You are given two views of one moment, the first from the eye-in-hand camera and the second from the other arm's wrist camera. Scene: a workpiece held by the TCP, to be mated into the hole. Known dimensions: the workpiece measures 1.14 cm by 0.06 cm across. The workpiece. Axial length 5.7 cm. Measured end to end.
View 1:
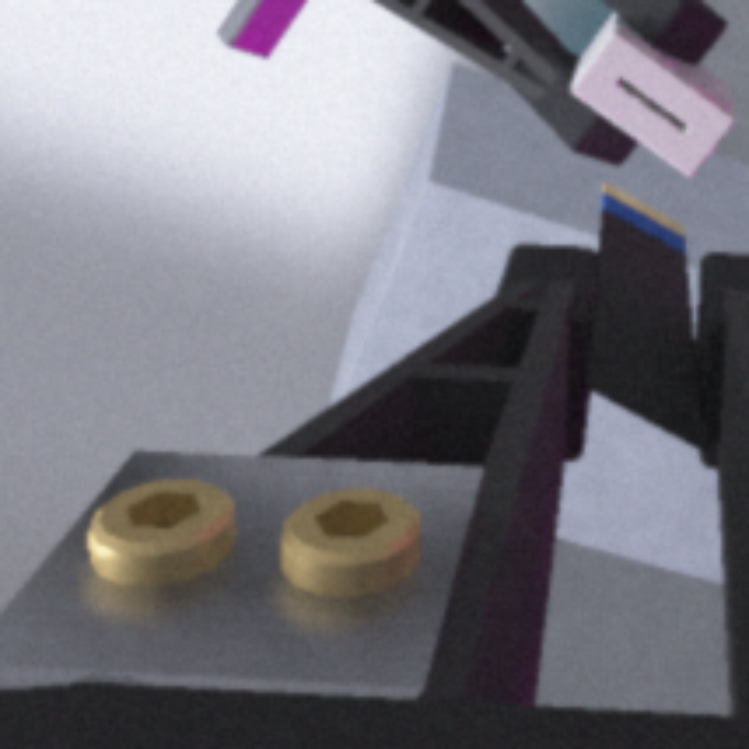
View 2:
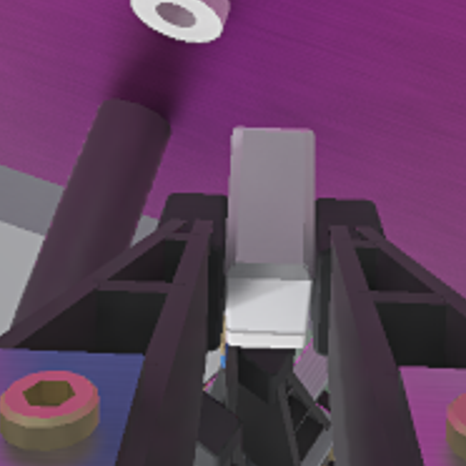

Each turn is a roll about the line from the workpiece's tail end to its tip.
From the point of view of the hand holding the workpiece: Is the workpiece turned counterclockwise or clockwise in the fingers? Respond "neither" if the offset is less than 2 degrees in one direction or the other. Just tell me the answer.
Clockwise
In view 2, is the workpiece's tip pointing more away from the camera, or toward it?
Toward
